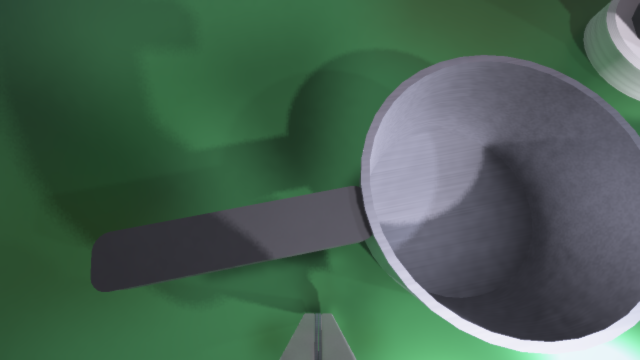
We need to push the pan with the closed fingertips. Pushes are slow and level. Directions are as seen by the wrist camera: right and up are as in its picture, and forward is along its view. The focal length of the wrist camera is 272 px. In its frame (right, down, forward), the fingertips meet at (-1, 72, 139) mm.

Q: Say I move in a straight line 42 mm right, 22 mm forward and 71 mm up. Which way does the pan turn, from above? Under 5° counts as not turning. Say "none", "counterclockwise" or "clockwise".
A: clockwise
